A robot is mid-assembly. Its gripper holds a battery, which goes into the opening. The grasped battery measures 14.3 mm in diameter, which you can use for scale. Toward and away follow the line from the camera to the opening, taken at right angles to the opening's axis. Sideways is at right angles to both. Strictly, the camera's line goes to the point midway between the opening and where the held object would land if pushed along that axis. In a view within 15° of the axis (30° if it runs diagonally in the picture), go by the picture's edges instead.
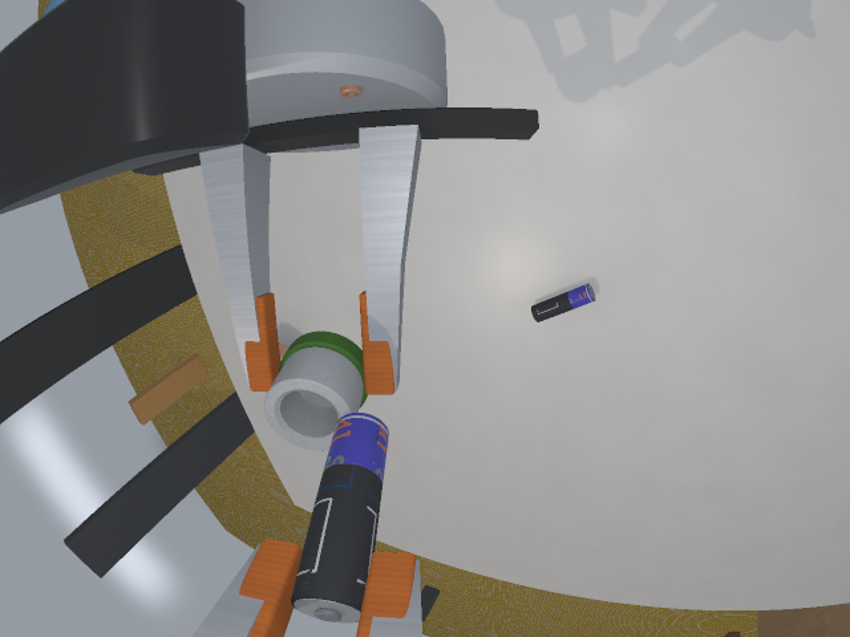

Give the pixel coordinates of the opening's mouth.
(307, 418)
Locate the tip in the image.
(362, 431)
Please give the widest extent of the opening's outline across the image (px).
61 px
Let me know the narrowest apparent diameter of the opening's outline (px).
43 px
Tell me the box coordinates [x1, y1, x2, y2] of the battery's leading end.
[335, 411, 389, 449]
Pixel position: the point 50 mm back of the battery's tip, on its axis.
(328, 612)
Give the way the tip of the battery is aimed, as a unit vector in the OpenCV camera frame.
[0.02, -0.47, 0.88]
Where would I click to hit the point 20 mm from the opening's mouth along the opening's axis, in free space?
(285, 472)
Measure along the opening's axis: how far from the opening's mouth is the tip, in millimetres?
0.4 mm
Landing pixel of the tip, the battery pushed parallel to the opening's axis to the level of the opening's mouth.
(362, 430)
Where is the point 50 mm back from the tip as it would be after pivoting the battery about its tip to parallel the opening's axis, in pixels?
(322, 608)
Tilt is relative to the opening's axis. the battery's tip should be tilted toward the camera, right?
no
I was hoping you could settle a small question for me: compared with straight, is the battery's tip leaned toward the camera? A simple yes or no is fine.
Yes
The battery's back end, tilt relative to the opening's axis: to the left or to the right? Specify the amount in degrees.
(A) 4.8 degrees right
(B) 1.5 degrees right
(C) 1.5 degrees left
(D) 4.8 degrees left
B
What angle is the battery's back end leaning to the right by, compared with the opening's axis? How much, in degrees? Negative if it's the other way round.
1.5
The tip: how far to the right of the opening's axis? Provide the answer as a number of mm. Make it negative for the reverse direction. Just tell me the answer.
15.0
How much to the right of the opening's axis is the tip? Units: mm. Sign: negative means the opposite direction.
15.0
